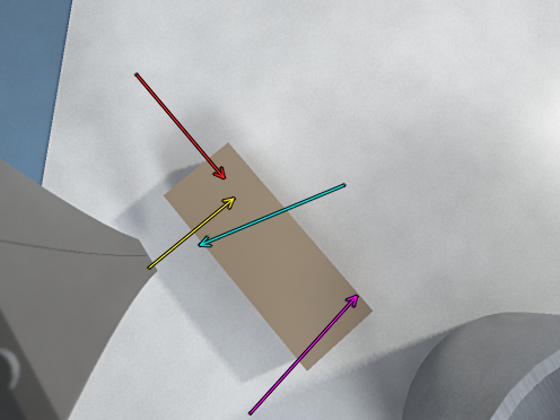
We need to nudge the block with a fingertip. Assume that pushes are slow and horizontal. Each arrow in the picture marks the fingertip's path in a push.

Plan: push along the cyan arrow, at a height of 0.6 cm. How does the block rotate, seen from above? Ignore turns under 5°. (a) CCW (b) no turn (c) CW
a
